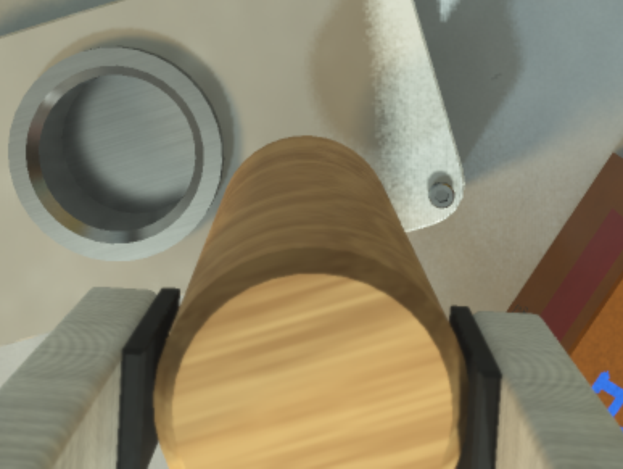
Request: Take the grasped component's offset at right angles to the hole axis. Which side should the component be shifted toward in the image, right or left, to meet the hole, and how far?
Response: Left, 38.2 mm
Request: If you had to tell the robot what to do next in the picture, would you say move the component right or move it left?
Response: I'd say move it left.
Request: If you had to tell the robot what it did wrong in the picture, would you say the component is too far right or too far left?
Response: I'd say it's too far right.
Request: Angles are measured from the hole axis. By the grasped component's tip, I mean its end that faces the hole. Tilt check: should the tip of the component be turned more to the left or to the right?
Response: right
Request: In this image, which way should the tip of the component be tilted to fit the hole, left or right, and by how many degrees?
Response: Right, 3 degrees
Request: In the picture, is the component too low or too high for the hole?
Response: It's too low in the picture.
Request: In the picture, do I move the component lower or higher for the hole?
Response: Move it higher in the picture.
